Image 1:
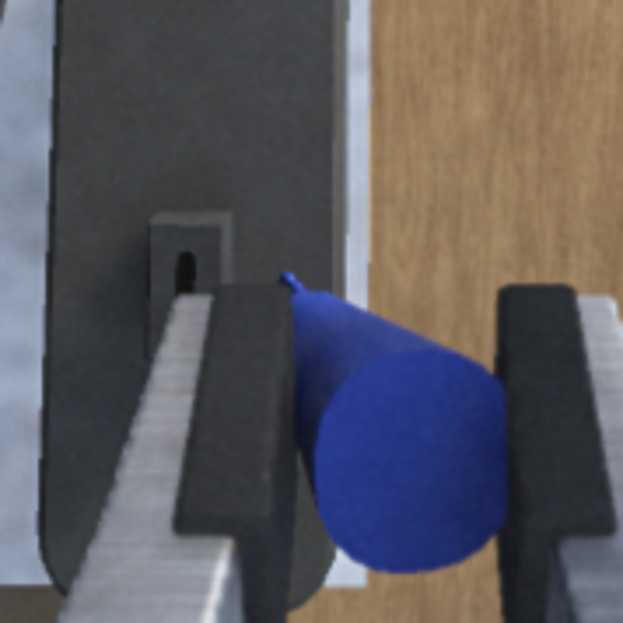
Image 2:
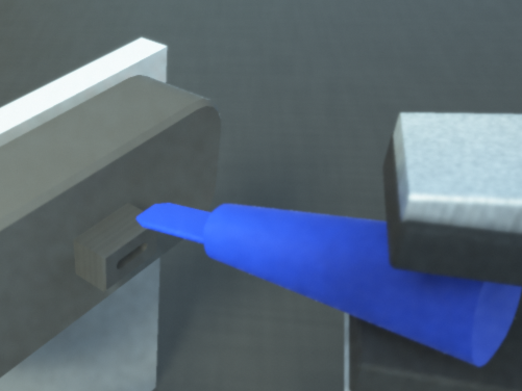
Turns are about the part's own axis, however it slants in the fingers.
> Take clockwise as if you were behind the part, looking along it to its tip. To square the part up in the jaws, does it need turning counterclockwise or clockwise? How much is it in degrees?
0°
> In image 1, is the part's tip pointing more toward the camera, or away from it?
away
